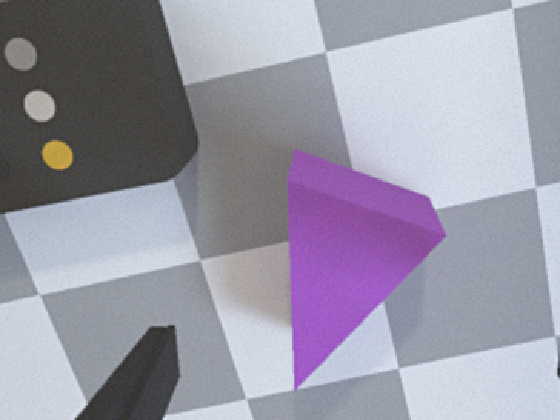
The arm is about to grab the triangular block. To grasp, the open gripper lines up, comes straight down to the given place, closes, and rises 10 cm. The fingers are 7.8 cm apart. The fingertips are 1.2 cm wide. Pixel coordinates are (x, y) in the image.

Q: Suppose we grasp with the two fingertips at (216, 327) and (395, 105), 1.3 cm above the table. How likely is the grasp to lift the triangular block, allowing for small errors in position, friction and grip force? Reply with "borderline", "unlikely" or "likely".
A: borderline
